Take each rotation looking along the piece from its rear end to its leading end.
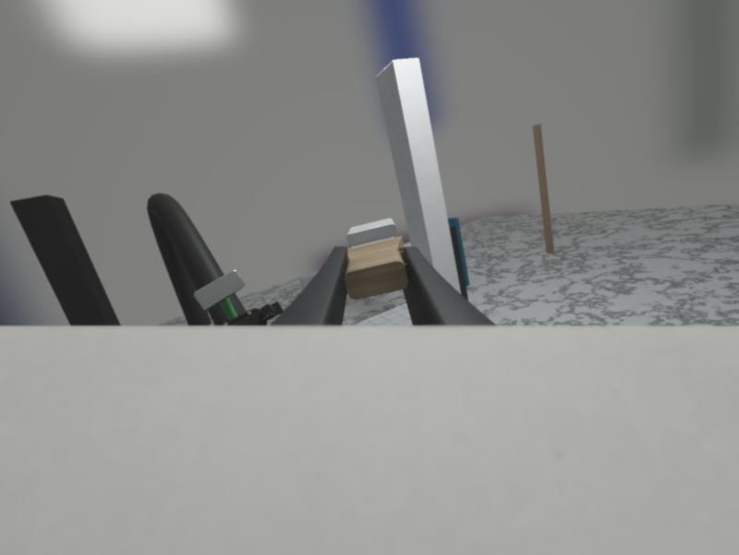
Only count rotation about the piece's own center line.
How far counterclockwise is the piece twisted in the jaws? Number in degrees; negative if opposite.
14
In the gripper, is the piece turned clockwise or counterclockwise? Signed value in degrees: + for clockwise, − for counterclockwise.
-14
